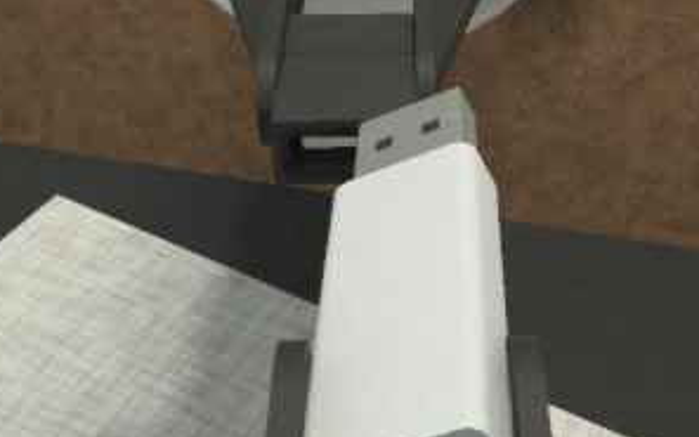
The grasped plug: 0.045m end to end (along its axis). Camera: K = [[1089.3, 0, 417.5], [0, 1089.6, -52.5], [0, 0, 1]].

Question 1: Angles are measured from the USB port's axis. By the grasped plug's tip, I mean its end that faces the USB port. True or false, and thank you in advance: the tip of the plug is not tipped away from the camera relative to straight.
False
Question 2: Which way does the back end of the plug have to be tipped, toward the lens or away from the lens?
Away from the lens
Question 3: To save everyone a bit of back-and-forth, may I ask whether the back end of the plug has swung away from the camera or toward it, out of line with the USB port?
Toward
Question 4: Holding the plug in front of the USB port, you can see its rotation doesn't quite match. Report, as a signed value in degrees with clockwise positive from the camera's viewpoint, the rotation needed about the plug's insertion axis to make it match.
+25 degrees
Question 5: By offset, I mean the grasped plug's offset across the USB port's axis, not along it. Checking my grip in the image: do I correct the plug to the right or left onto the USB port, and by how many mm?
Left, 8 mm
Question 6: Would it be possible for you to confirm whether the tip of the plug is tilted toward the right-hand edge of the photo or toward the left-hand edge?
It is tilted toward the right-hand edge.
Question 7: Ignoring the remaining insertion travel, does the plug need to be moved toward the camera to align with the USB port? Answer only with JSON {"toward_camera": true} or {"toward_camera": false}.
{"toward_camera": false}
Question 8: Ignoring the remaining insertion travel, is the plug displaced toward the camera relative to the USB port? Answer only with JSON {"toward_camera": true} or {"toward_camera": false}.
{"toward_camera": true}
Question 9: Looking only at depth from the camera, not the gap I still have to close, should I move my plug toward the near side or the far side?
Toward the far side.
